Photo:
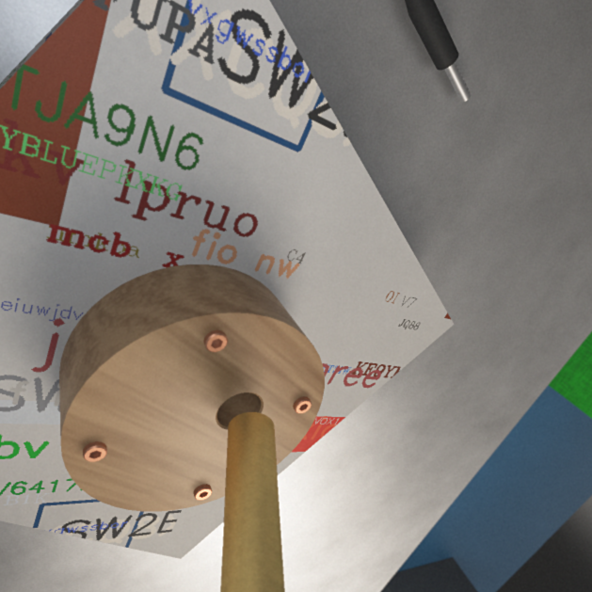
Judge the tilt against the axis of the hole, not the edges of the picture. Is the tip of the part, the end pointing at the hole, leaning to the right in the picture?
Yes
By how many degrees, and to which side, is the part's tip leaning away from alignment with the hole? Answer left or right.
18.9 degrees, right
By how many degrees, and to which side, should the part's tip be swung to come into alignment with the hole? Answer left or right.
18.9 degrees, left
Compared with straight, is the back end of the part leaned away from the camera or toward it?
Toward the camera
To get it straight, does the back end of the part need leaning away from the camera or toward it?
Away from the camera
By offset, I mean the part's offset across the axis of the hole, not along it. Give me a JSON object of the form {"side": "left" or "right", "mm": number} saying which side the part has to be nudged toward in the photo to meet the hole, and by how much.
{"side": "left", "mm": 1}
